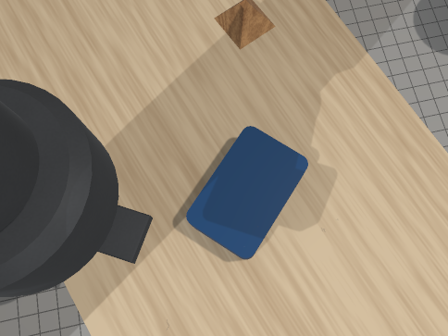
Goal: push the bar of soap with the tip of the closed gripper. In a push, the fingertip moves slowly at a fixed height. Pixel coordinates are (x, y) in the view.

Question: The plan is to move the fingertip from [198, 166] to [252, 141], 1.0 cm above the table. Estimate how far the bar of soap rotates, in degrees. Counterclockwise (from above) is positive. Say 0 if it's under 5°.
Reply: -17
